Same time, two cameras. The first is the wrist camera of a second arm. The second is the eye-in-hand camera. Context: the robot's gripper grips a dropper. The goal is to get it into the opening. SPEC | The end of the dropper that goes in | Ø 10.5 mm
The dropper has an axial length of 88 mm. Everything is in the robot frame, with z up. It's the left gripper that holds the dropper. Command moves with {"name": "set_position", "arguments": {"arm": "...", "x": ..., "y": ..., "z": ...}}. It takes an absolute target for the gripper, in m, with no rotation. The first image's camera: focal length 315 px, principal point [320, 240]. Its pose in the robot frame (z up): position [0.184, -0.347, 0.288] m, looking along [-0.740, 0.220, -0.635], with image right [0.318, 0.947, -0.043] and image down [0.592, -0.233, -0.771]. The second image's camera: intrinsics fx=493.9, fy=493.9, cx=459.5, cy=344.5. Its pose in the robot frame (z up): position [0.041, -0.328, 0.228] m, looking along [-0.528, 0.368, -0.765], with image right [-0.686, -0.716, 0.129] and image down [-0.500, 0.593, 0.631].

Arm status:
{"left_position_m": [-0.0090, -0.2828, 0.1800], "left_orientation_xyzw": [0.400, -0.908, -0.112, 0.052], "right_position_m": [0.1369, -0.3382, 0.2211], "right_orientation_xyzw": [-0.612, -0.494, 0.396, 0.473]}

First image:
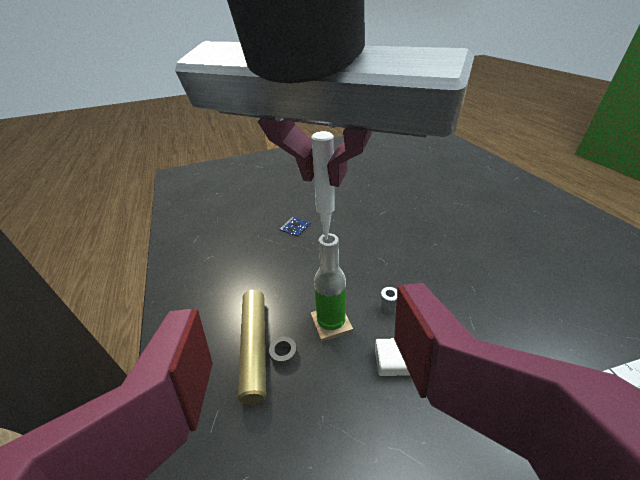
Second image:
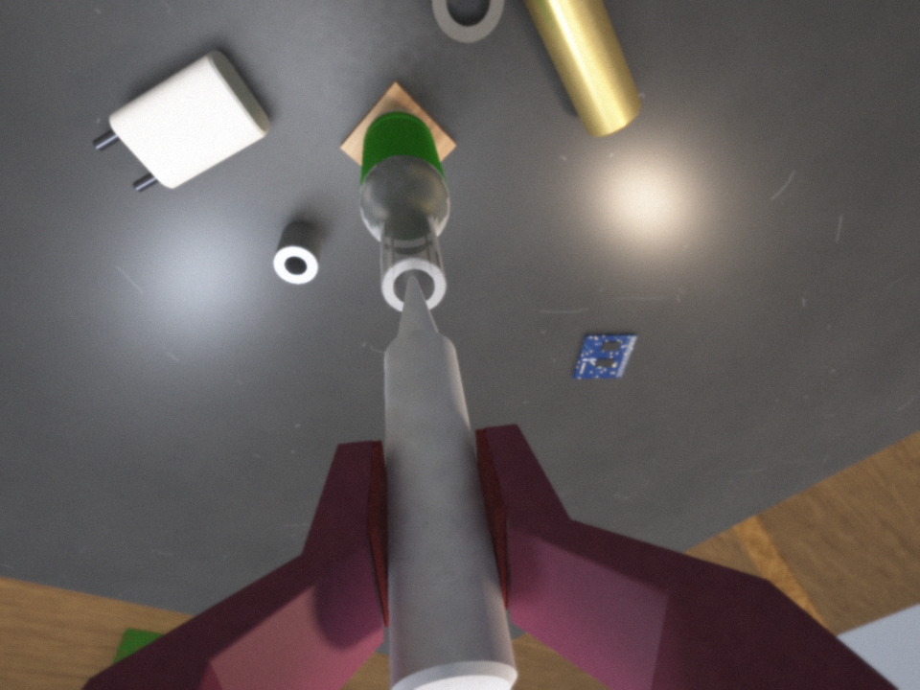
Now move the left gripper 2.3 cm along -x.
{"name": "set_position", "arguments": {"arm": "left", "x": -0.0320, "y": -0.2828, "z": 0.1800}}
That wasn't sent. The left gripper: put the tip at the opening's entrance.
{"name": "set_position", "arguments": {"arm": "left", "x": -0.0129, "y": -0.2796, "z": 0.1758}}
